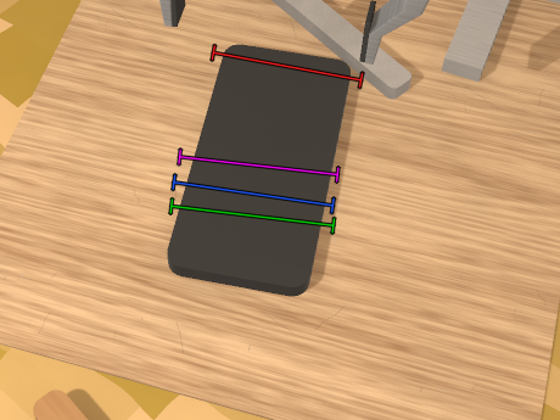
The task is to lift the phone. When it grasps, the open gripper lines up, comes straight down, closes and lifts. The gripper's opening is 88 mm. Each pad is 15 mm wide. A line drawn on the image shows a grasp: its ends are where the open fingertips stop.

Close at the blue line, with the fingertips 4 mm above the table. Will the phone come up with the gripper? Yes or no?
Yes
